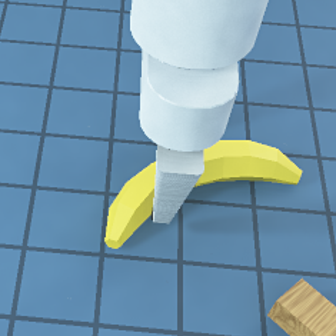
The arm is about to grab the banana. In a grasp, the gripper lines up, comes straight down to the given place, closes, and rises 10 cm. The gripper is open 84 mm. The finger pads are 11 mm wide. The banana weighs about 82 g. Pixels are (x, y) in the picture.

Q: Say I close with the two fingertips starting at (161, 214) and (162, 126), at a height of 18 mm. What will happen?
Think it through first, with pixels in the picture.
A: Way in: clear.
The fingers overlap it by 10 mm from their tips.
They meet a corner or a slope.
That's too steep for friction to hold.
Answer: It slips out of the fingers as they lift.
